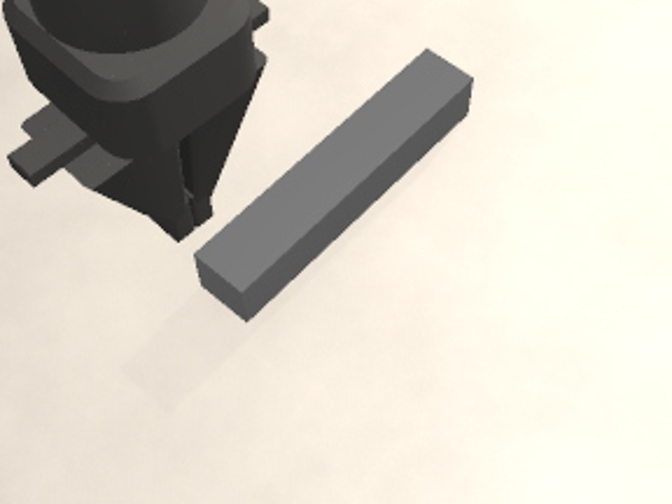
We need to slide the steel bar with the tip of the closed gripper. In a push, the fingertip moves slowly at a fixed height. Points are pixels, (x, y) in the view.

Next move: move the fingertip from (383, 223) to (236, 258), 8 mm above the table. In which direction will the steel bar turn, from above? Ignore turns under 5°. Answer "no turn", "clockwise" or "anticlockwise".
clockwise
